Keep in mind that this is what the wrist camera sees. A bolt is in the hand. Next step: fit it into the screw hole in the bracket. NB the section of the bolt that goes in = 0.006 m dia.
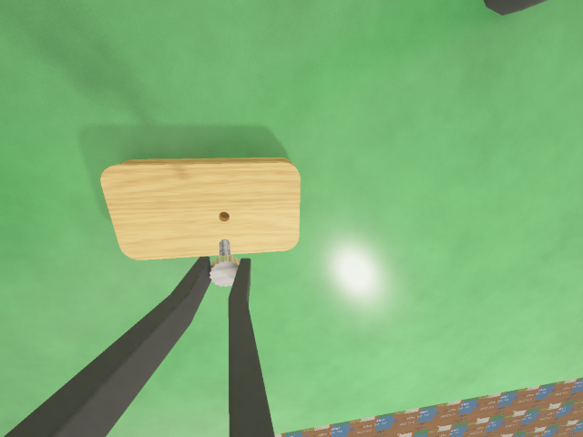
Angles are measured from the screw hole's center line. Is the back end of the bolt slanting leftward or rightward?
It slants rightward.
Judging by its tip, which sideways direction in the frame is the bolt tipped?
Left
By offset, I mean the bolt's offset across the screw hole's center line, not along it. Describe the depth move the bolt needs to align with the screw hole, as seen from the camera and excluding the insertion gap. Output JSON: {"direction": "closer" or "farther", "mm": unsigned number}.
{"direction": "closer", "mm": 1.6}
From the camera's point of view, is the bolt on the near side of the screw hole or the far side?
The far side.
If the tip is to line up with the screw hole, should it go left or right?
left
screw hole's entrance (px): (224, 216)
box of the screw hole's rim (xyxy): [218, 211, 229, 221]
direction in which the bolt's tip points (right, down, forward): [-0.26, -0.41, 0.87]
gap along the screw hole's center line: 33.1 mm
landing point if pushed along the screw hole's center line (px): (230, 220)
